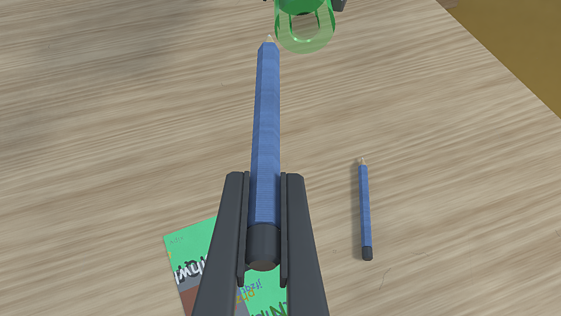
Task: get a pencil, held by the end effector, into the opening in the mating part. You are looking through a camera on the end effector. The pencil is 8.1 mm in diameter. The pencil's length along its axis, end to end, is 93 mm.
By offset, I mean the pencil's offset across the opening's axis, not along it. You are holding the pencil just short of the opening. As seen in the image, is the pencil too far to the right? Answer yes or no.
No
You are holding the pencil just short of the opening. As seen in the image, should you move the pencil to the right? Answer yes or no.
Yes
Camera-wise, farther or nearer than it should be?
Farther
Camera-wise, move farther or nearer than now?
Nearer
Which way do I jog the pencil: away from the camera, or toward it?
toward
